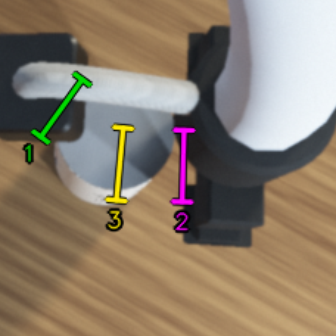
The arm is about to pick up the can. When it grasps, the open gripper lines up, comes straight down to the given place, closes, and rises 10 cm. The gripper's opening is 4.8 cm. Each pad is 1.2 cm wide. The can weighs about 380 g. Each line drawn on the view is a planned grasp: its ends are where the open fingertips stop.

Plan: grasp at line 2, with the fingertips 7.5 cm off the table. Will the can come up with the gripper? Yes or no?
No
